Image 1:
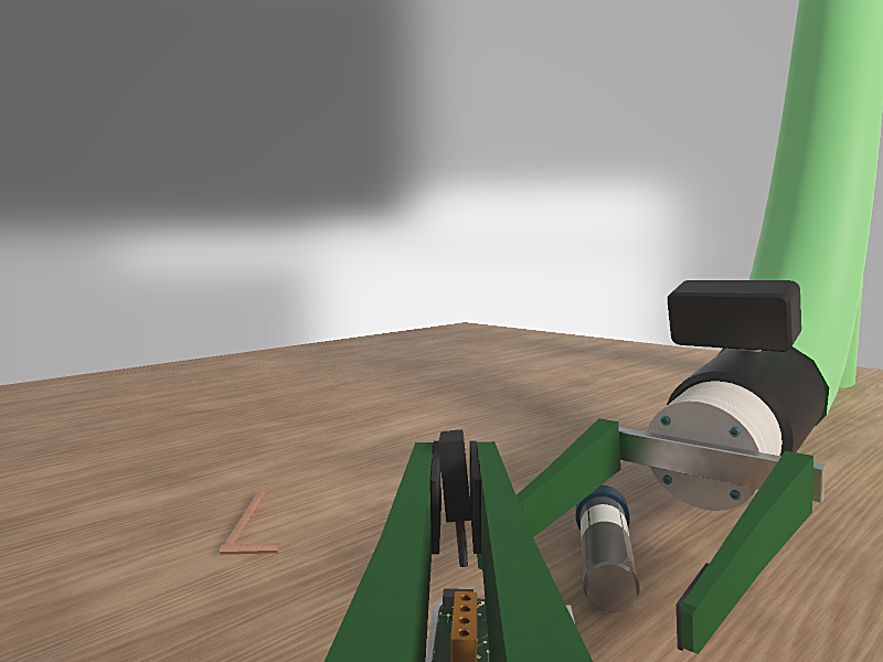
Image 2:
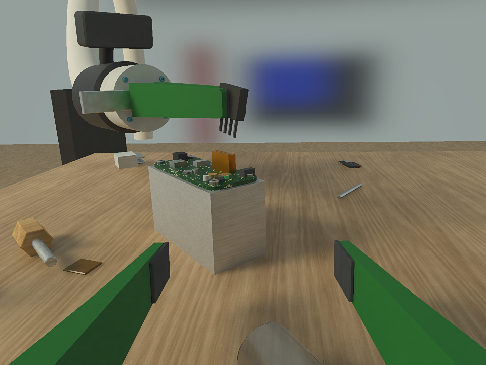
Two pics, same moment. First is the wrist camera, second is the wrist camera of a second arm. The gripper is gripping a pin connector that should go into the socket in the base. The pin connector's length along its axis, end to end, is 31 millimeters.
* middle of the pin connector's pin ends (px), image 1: [463, 556]
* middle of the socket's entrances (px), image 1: [464, 614]
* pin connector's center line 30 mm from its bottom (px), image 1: [451, 437]
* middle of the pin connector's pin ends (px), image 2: [227, 134]
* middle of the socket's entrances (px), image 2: [223, 152]
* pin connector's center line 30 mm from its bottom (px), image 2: [233, 86]
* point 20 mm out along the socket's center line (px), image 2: [221, 121]
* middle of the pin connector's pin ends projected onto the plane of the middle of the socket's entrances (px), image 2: [227, 153]
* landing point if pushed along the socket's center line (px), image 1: [464, 602]
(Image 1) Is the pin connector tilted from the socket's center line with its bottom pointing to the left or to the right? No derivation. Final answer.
right
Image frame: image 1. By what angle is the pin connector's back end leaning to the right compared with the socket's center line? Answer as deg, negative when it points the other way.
-5
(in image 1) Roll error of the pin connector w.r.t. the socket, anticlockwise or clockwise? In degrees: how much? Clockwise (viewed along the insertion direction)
anticlockwise, 3°
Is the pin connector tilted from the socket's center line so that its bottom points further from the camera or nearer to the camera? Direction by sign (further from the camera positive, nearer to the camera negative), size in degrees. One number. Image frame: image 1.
-10
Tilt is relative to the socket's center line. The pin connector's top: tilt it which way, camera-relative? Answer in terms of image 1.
Toward the camera.
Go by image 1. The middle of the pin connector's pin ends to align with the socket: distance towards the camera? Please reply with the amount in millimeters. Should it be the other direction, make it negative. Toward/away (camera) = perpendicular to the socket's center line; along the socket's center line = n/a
5
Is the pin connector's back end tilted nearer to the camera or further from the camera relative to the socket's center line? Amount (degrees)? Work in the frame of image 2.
nearer, 5°
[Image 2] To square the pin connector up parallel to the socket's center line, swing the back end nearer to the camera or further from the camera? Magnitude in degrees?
further, 5°
